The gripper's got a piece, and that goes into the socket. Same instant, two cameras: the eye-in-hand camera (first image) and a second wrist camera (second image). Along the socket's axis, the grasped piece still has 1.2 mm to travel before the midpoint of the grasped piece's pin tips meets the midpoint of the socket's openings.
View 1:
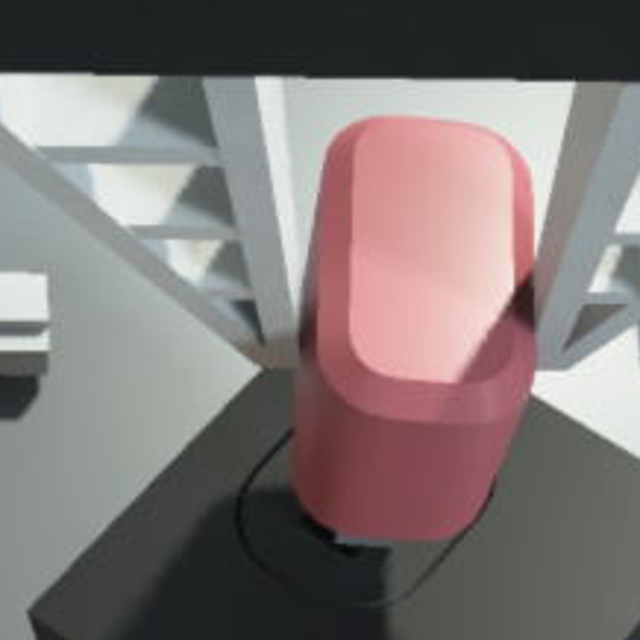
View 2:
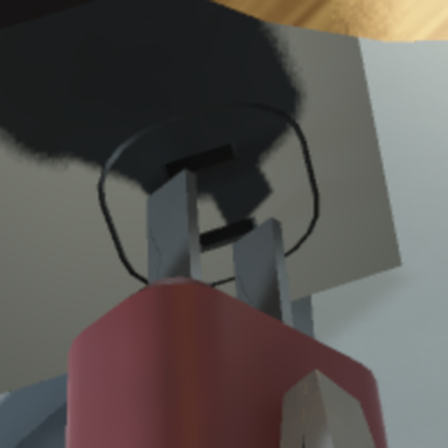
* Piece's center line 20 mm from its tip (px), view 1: [391, 395]
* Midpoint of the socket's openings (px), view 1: [366, 492]
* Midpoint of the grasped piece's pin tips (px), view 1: [365, 487]
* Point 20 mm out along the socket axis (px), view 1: [365, 382]
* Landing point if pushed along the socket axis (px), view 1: [365, 493]
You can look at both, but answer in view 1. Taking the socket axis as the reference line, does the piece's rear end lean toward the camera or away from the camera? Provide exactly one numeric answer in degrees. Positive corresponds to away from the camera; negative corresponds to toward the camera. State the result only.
-6
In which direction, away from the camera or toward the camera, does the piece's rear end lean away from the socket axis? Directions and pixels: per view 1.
Toward
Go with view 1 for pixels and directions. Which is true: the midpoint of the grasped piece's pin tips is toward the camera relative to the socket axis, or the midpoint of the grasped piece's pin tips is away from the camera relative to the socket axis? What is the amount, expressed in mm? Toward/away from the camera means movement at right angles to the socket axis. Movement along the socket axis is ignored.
0 mm
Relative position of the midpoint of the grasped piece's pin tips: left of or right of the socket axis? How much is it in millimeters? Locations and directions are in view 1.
0 mm
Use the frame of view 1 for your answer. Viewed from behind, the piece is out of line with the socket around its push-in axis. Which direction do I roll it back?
Clockwise
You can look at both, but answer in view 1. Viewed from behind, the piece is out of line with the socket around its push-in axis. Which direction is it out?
Counterclockwise
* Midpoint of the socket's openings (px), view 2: [212, 200]
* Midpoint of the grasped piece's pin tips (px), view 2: [214, 207]
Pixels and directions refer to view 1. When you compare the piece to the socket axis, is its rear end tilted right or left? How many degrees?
Right, 8°
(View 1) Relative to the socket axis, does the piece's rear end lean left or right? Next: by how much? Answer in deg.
Right, 8°
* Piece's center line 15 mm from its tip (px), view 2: [223, 329]
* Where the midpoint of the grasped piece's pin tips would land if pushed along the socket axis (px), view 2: [211, 199]
